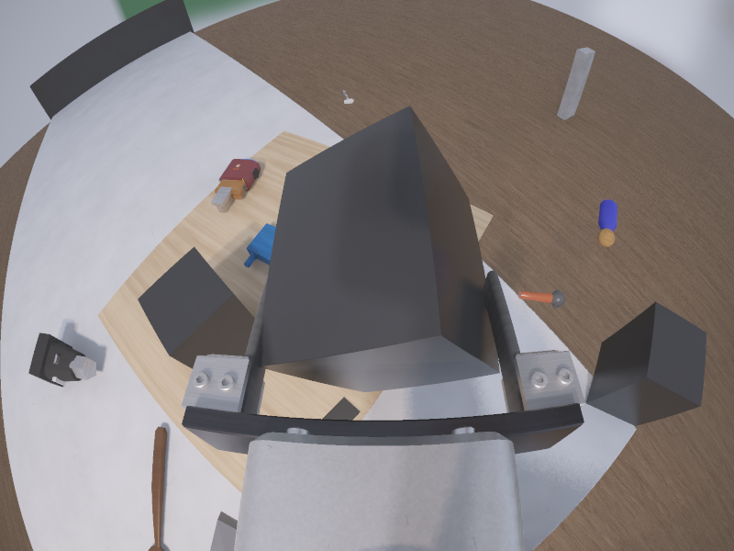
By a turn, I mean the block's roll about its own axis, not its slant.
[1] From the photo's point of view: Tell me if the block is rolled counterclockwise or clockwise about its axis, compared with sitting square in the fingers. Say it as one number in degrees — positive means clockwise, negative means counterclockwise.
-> -30
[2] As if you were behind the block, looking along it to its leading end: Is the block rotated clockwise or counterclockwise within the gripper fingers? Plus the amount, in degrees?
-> Counterclockwise, 30°
